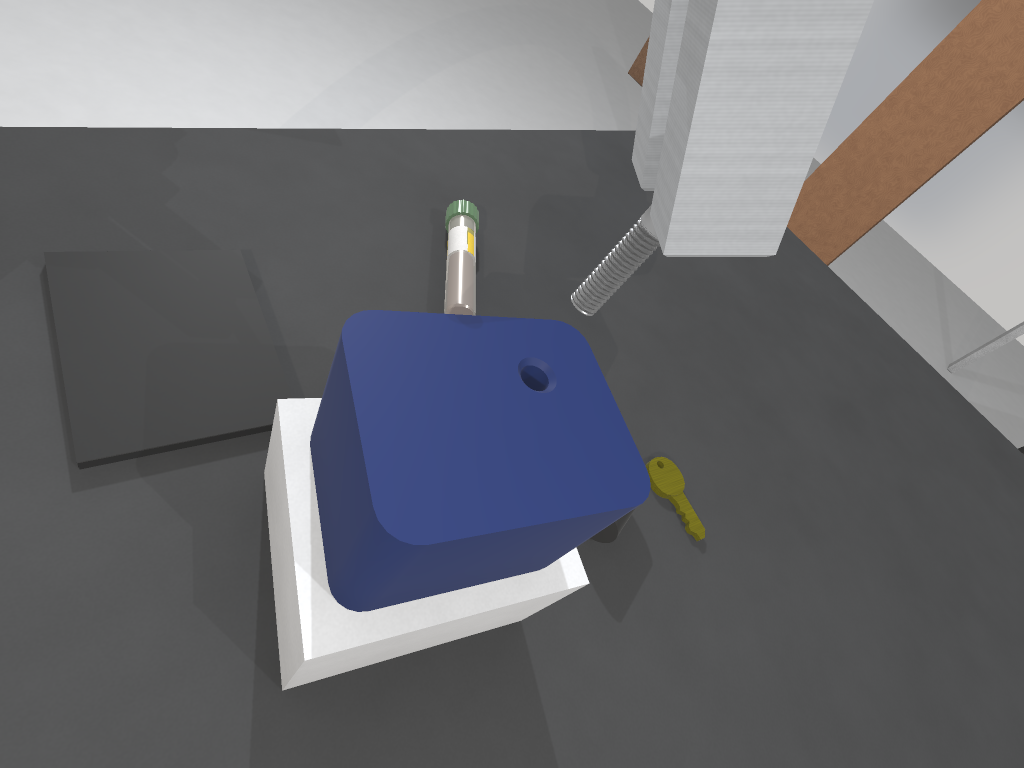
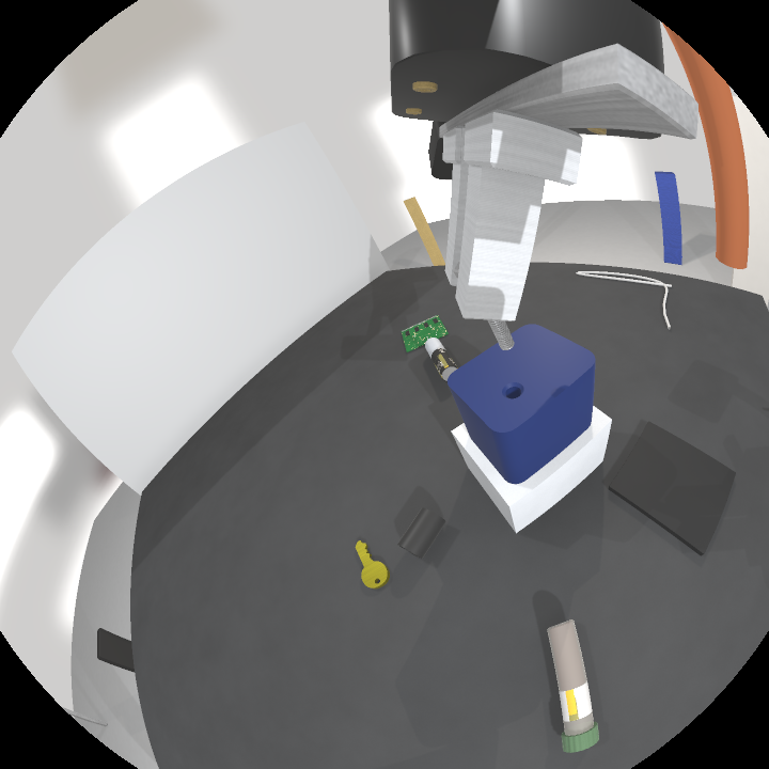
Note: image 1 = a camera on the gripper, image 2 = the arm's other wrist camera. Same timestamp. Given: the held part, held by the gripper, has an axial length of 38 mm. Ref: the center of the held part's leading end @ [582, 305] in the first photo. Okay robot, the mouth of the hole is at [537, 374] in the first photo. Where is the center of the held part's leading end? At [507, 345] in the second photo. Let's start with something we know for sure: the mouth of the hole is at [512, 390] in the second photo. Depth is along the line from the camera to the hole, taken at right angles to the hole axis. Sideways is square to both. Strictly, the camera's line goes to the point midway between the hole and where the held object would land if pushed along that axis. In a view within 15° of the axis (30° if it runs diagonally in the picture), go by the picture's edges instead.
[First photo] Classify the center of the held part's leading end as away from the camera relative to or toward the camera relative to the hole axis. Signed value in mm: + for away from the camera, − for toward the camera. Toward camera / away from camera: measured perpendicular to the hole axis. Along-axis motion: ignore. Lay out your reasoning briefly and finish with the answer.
The first photo: tip at [582, 305], hole at [537, 374]
The second photo: tip at [507, 345], hole at [512, 390]
Let g be the gap along the axis, d the offset away from the first photo's camera, and s the offset to the right in the first photo
s ≈ -1.6 mm
In the first photo it looks 16.0 mm out along the axis: 0.73 g + 0.69 d + 0.01 s = 16.0
In the second photo it looks 17.3 mm out along the axis: 0.71 g - 0.66 d + 0.23 s = 17.3
Solving: g = 23.4 mm, d = -1.6 mm
Answer: -1.6

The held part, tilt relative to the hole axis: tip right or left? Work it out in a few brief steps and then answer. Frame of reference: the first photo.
Tip at [582, 305]
10 mm back along its center line: [615, 268]
If it were straight, that would be at [610, 268]
The difference has a component of 4.3 px right
At about 5.48 px/mm, that's 4.3 / 5.48 = 0.8 mm
Its upper end leans asin(0.8 / 10) = 5° that way, so its tip points left
Answer: left

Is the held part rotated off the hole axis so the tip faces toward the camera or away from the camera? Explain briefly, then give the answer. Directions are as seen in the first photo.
Tip at [582, 305]
10 mm back along its center line: [615, 268]
If it were straight, that would be at [610, 268]
The difference has a component of 4.2 px away from the camera
At about 2.81 px/mm, that's 4.2 / 2.81 = 1.5 mm
Its upper end leans asin(1.5 / 10) = 9° that way, so its tip points toward the camera
Answer: toward
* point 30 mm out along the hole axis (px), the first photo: [609, 283]
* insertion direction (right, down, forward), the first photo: [-0.42, 0.56, 0.72]
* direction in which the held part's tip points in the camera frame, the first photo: [-0.54, 0.58, 0.60]
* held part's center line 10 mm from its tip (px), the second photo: [499, 326]
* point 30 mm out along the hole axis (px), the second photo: [498, 333]
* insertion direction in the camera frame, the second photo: [0.44, 0.71, 0.55]
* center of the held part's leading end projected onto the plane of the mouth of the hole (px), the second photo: [517, 388]
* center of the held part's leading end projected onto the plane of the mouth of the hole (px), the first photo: [529, 373]

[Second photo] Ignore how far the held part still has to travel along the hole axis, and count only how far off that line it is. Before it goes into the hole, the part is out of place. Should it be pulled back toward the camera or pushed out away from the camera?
Pulled back
